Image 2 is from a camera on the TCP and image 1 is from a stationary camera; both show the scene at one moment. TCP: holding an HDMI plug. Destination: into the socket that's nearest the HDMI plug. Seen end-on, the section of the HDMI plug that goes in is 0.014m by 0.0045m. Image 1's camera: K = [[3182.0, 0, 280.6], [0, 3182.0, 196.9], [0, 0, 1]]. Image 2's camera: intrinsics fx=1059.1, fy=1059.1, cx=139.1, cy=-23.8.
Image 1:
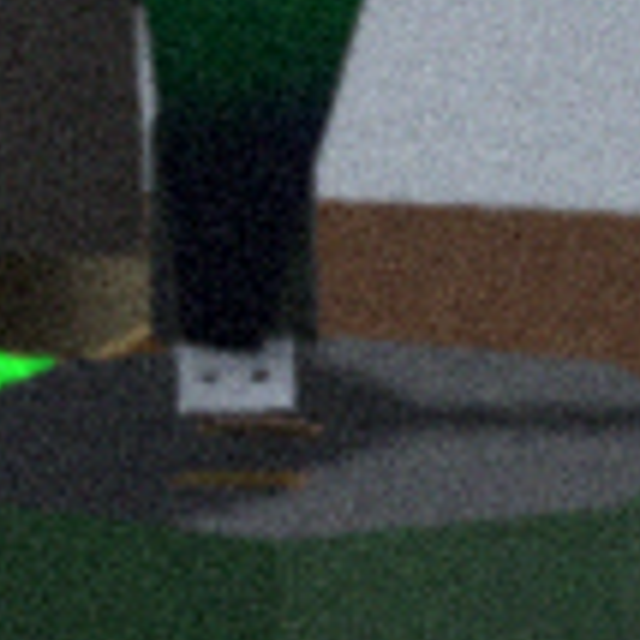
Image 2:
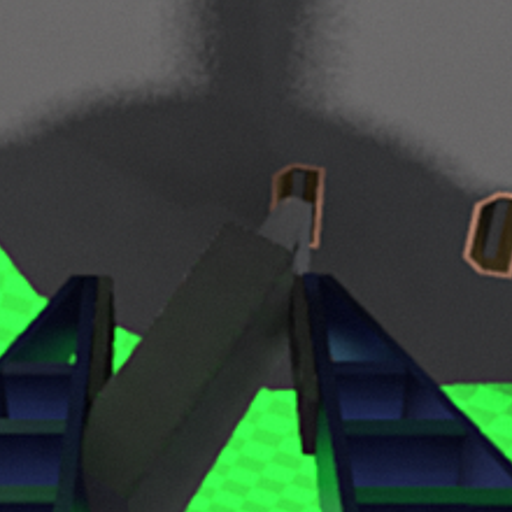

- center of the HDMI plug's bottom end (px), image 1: [237, 413]
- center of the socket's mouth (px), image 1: [257, 428]
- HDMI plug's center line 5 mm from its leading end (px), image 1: [236, 373]
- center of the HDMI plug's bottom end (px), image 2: [295, 229]
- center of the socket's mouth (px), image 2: [296, 205]
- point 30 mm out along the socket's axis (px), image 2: [264, 424]
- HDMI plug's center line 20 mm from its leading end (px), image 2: [214, 351]
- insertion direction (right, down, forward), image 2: [0.23, -0.62, 0.75]
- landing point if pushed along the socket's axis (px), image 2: [297, 218]
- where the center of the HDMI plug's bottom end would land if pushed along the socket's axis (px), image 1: [237, 429]
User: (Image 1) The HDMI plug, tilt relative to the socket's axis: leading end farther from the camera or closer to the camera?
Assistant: closer
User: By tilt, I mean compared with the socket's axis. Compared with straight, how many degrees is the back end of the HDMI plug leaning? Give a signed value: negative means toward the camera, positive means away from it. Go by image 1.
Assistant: +22°
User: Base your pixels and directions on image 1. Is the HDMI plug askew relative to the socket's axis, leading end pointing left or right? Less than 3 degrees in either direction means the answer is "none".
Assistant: none
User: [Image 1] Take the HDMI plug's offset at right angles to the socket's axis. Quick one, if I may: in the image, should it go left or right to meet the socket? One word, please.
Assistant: right
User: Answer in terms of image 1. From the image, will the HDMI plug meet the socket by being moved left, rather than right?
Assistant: No
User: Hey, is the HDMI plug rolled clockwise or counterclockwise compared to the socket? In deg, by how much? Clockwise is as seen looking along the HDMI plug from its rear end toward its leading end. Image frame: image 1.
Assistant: 0 degrees
